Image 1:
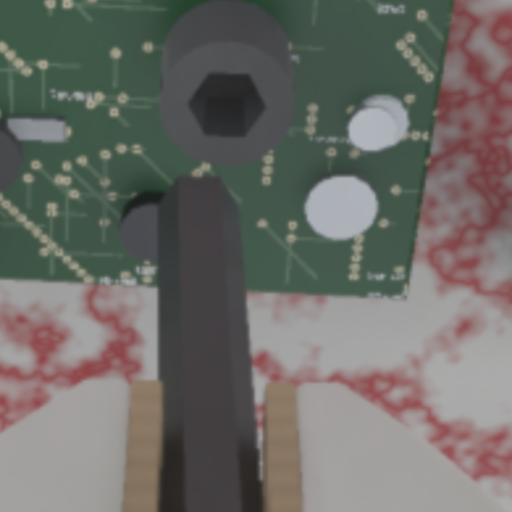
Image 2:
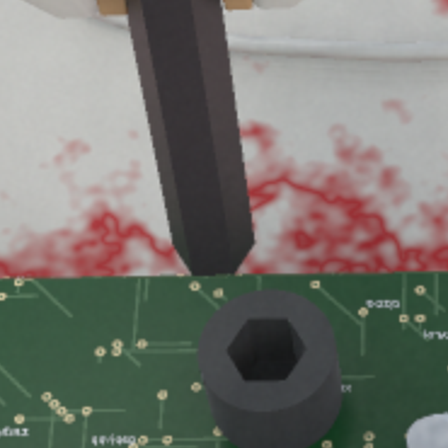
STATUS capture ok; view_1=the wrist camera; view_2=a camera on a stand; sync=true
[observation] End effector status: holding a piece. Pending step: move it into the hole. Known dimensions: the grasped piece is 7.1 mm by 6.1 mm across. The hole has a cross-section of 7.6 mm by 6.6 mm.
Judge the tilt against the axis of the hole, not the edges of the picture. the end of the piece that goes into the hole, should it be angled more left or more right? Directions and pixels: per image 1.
right
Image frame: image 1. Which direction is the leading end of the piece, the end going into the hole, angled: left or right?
left
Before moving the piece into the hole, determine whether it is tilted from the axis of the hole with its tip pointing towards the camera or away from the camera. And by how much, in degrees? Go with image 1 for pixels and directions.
1 deg away
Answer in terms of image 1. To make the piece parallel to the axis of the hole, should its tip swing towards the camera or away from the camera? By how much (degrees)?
1 deg towards
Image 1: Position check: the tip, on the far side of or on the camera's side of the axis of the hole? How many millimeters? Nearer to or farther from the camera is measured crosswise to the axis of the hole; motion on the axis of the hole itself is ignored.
0.1 mm to the camera's side
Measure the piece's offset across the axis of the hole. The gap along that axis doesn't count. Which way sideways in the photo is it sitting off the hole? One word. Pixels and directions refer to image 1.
left
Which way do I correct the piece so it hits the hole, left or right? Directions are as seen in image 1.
right
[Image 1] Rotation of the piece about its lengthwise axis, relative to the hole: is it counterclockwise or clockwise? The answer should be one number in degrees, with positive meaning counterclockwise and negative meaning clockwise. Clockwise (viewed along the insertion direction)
2
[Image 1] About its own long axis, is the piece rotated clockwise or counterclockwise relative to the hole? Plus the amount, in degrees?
2 deg counterclockwise
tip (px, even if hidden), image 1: (197,204)
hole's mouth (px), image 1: (226,105)
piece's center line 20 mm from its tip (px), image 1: (203,333)
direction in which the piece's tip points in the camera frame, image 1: [-0.02, -0.62, 0.79]
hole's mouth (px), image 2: (266,349)
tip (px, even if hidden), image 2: (214,247)
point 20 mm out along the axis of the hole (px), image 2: (243,239)
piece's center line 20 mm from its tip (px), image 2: (191,113)
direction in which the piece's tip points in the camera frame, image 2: [-0.02, 0.53, 0.85]
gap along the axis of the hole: 18.7 mm
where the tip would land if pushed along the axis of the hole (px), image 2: (238,350)
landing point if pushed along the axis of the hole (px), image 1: (199,104)
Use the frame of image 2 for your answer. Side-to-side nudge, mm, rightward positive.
2.5 mm
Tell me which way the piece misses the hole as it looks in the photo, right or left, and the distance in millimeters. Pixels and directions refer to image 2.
Left, 2.5 millimeters
